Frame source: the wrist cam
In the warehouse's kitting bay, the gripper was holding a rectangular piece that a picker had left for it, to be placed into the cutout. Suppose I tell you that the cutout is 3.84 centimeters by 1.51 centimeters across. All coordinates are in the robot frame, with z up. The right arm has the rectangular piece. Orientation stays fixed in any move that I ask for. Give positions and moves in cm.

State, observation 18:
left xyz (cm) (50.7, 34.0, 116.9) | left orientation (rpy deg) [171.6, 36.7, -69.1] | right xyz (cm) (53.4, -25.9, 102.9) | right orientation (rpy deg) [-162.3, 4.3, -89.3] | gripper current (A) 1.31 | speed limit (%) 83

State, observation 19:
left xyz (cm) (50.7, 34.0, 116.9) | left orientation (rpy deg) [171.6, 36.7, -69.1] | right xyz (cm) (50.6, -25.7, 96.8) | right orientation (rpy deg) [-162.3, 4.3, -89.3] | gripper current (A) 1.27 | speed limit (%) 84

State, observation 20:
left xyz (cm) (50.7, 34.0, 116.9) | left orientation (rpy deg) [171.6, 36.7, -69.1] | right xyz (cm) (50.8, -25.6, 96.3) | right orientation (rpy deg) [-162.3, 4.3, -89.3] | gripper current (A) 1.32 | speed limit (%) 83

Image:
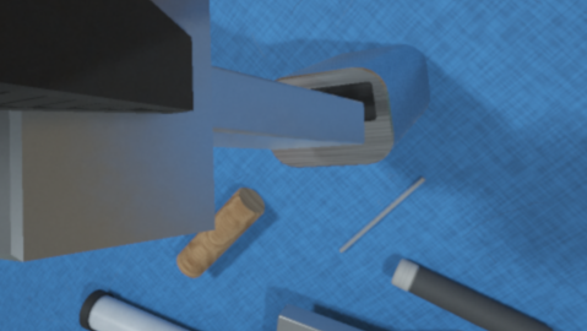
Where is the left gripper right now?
(50.7, 34.0, 116.9)

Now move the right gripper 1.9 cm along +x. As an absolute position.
(52.7, -25.6, 96.3)
